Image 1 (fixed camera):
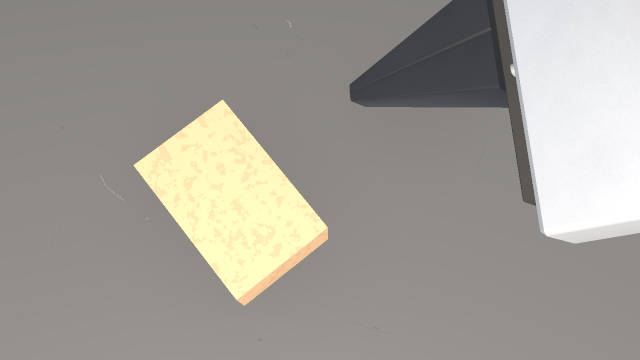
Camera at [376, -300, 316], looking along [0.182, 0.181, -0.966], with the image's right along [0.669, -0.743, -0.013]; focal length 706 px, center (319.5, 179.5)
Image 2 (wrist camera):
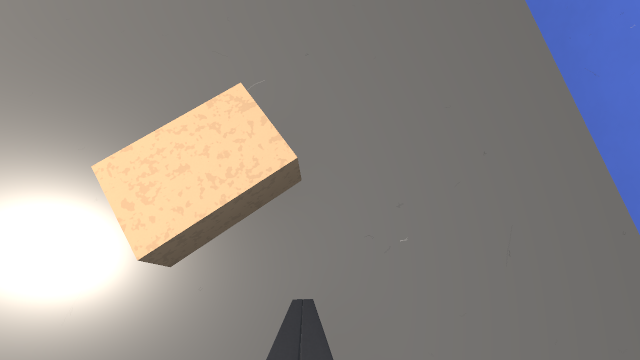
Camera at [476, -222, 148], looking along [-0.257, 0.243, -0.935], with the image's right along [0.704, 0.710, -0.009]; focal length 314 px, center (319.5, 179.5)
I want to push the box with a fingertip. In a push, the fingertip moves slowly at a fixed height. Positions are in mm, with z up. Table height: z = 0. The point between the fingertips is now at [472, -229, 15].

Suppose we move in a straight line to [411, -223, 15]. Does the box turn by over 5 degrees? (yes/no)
no

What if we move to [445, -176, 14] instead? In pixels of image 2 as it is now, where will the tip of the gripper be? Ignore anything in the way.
[347, 173]

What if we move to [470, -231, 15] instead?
[295, 304]

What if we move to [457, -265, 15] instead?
[208, 346]

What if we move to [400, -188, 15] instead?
[260, 128]

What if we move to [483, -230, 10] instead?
[321, 327]

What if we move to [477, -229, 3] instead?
[311, 313]
